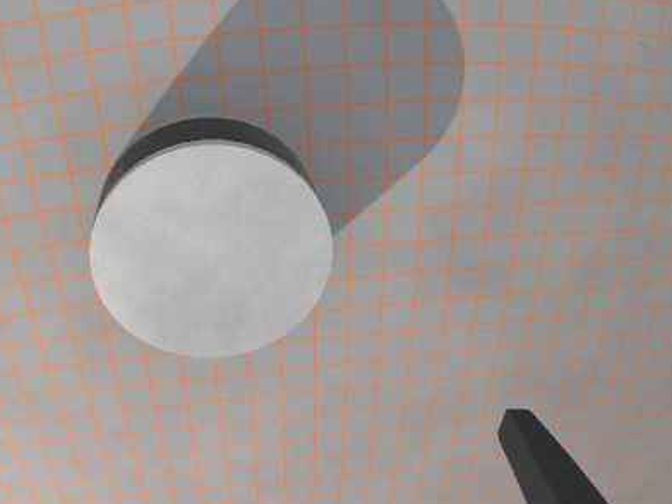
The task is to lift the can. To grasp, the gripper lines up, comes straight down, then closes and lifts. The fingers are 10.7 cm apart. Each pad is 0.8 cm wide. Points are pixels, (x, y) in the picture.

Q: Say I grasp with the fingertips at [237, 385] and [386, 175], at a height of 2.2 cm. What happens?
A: A finger catches its edge, and pushes it aside.
